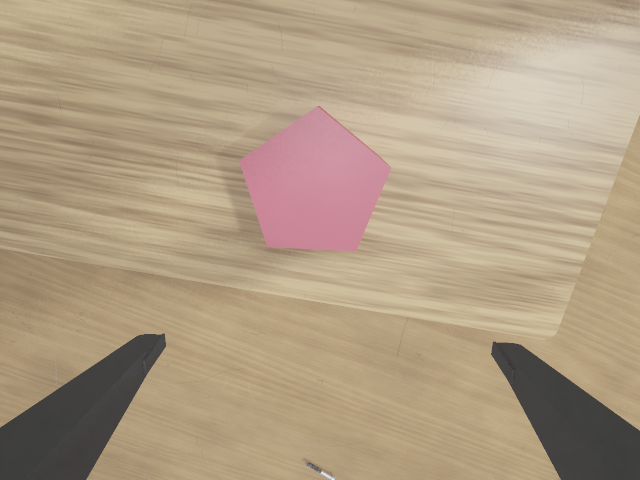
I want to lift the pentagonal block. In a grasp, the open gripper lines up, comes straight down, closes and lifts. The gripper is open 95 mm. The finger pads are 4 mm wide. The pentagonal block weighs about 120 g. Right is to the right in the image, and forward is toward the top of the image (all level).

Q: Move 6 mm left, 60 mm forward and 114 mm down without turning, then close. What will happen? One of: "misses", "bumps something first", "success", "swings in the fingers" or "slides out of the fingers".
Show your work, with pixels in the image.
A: Open fingertips: (224, 116) and (413, 119)
Their height above the table: 18 mm
Way in: clear.
The fingers overlap it by 22 mm from their tips.
They meet a corner or a slope.
That's too steep for friction to hold.
Answer: slides out of the fingers

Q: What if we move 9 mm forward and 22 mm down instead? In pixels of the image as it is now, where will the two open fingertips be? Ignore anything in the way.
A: (186, 281) and (471, 287)

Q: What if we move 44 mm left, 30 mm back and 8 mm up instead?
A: (22, 440) and (339, 449)

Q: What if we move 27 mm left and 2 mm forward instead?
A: (74, 332) and (398, 340)

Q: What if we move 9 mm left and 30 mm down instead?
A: (172, 296) and (437, 302)
